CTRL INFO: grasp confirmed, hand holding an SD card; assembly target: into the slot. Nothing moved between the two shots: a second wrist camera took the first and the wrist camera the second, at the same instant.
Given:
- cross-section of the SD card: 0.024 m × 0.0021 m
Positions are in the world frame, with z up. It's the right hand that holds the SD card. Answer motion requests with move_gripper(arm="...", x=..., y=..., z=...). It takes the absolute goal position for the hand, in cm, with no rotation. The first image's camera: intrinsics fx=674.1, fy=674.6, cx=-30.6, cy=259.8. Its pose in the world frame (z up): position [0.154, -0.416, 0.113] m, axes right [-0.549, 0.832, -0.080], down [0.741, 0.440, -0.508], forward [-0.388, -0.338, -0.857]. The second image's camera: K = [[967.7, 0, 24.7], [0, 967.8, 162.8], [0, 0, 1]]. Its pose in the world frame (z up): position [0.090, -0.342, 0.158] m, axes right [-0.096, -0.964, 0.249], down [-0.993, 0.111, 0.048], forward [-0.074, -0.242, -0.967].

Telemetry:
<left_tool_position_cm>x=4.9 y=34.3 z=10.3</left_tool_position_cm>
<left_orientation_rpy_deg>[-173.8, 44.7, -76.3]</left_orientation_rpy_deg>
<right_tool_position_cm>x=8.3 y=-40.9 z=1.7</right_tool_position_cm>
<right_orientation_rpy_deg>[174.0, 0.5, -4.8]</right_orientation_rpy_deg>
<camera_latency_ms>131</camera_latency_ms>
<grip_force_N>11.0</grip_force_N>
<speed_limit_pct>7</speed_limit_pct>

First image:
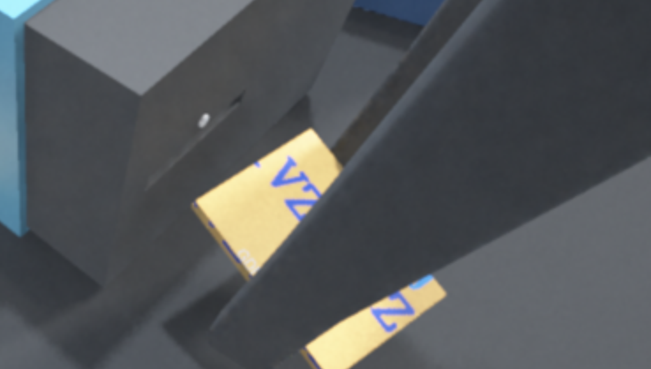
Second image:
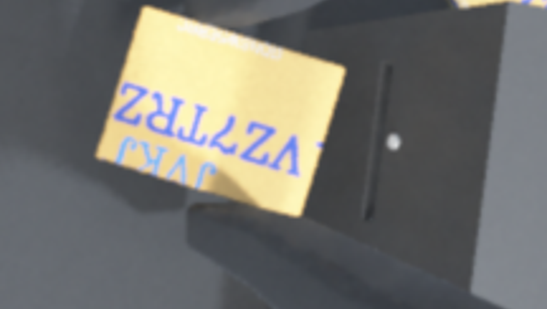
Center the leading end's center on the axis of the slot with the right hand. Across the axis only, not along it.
move_gripper(arm="right", x=8.5, y=-40.9, z=1.8)
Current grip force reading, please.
11.0 N
